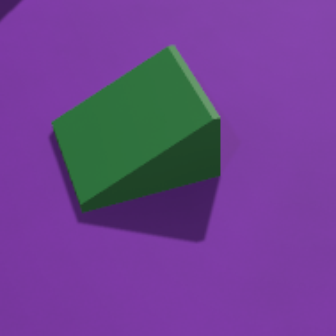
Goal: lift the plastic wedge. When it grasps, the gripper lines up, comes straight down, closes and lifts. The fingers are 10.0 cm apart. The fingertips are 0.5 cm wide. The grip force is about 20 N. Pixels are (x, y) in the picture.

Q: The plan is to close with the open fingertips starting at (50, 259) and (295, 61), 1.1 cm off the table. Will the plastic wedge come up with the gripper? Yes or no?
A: No
